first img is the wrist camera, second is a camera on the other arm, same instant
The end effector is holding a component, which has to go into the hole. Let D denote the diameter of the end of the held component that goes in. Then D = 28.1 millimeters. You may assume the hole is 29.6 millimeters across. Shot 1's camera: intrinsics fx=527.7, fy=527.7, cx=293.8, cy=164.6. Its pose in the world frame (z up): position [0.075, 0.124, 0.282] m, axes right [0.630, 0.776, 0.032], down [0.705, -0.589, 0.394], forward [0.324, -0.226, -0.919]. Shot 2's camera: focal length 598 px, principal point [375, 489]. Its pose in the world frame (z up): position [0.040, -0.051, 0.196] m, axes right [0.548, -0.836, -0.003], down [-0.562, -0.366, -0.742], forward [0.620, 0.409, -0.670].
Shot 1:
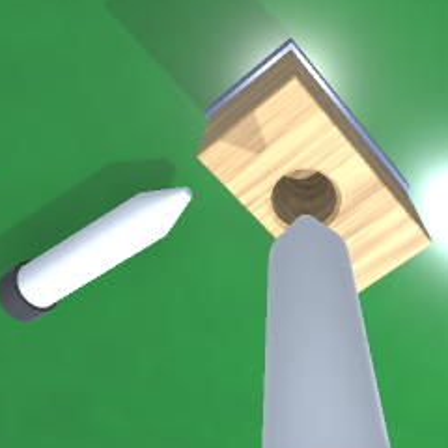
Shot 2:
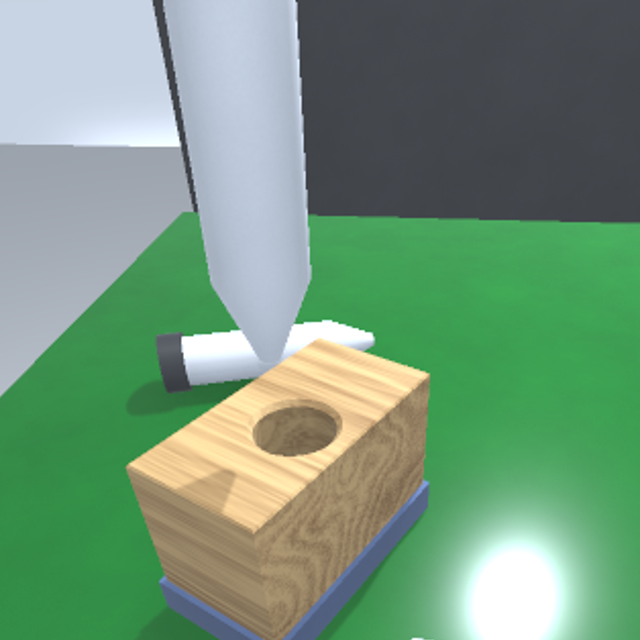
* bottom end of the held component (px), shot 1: [305, 222]
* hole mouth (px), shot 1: [304, 201]
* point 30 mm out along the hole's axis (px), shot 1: [307, 236]
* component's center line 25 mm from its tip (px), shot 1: [308, 258]
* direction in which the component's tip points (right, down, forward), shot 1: [-0.02, -0.41, 0.91]
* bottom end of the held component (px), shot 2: [270, 357]
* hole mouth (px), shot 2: [294, 425]
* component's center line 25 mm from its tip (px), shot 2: [261, 278]
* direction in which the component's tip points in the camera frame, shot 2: [-0.02, 0.74, 0.67]
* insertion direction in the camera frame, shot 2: [0.00, 0.74, 0.67]
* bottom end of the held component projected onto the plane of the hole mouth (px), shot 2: [279, 429]
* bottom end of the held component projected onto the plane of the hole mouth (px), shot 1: [302, 190]

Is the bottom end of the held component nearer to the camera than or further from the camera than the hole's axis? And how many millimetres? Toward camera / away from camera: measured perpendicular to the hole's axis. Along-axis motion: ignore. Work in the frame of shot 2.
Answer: 1.4 mm nearer

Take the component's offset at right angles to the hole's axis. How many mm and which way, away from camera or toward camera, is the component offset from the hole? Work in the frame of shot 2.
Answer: 1.4 mm toward the camera.

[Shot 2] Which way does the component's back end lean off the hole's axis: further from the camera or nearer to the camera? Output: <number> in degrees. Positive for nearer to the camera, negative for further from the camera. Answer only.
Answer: 0

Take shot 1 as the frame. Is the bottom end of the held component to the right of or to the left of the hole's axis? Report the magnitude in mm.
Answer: 0.2 mm left
